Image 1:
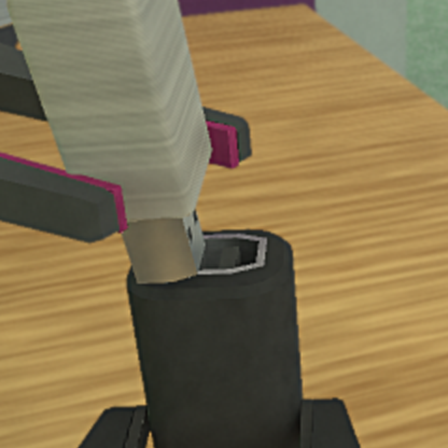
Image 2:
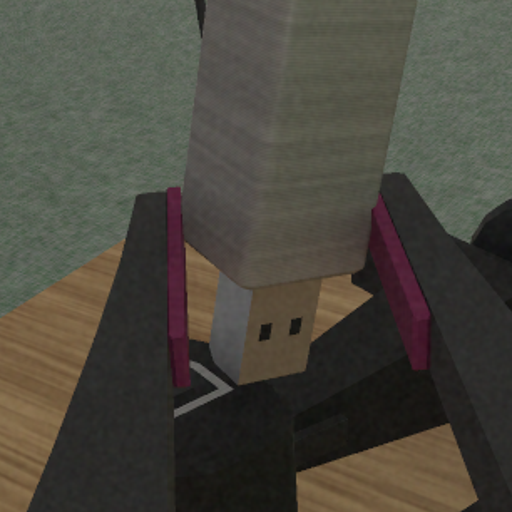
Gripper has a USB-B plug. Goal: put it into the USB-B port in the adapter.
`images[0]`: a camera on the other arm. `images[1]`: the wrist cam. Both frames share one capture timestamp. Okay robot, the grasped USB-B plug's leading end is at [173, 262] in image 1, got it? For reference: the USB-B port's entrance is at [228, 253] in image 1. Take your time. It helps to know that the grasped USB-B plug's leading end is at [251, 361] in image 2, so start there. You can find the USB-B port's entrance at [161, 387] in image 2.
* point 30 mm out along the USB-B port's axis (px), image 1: [204, 34]
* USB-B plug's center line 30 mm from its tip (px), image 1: [110, 47]
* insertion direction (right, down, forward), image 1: [0.03, 0.90, 0.44]
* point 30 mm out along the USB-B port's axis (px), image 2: [132, 114]
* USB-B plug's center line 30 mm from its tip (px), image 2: [298, 73]
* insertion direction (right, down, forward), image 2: [0.10, 0.90, 0.42]
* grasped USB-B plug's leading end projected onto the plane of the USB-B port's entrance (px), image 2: [252, 386]
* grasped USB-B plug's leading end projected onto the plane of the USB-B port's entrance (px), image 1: [176, 282]
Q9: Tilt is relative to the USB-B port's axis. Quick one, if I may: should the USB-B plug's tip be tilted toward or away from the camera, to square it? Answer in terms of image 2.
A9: Away
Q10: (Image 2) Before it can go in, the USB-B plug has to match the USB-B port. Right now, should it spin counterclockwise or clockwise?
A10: counterclockwise
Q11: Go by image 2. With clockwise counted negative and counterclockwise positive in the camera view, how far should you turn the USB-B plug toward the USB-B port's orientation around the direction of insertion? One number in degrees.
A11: +4°
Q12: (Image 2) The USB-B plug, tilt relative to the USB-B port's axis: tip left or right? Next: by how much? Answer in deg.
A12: left, 12°
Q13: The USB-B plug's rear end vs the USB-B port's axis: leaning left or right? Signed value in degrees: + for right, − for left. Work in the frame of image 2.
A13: 12
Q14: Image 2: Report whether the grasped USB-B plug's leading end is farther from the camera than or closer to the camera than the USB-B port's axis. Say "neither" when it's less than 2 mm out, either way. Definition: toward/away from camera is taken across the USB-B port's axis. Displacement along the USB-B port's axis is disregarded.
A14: neither
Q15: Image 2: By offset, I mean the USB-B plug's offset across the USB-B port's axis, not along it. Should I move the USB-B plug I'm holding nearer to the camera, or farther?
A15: I should move it farther.
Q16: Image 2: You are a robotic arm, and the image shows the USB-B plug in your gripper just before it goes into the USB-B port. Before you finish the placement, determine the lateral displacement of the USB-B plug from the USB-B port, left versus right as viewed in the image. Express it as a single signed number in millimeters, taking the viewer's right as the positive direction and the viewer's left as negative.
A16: +9 mm
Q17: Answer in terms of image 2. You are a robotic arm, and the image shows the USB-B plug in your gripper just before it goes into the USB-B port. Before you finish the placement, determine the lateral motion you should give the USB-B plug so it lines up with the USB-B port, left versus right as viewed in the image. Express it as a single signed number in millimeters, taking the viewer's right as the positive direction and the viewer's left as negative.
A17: -9 mm
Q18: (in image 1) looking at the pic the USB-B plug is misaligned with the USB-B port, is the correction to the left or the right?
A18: to the right
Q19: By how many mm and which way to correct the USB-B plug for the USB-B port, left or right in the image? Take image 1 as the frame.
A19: 7 mm right
